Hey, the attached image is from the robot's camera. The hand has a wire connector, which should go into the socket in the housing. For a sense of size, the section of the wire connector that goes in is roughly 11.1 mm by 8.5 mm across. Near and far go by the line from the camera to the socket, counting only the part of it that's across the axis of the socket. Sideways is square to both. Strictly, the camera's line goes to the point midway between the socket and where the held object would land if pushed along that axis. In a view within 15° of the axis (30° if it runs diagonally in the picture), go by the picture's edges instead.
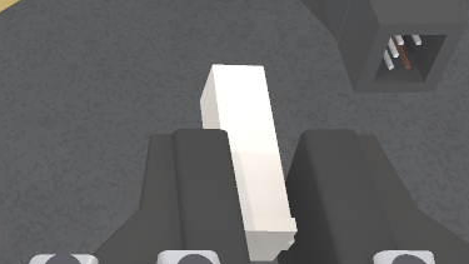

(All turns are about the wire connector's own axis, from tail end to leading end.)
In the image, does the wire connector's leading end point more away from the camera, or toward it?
Away
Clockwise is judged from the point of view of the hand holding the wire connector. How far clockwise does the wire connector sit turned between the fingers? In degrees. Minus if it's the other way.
3.3
